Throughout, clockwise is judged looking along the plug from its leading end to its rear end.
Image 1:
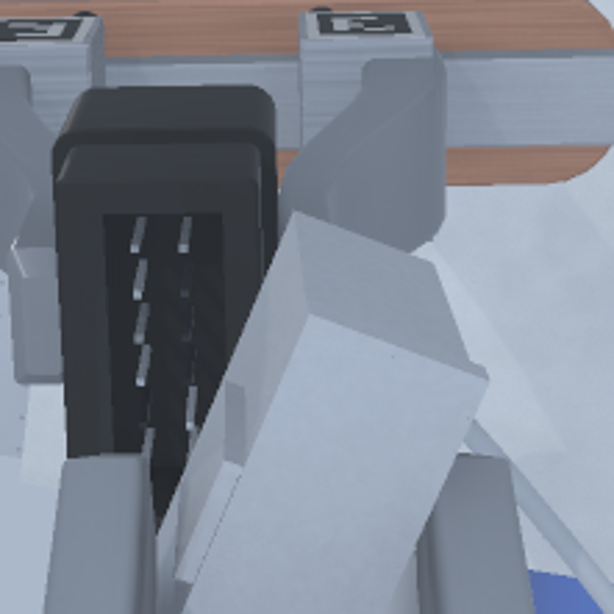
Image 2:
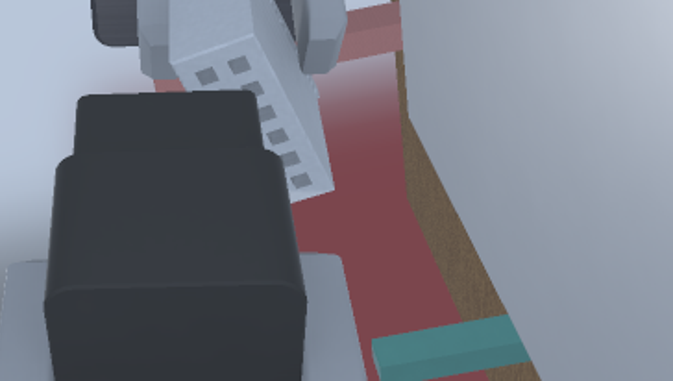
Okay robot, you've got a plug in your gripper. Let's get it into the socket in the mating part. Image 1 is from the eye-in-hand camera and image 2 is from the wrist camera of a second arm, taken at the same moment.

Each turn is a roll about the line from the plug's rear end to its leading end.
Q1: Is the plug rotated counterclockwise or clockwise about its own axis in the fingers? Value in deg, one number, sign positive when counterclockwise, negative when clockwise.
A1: 23
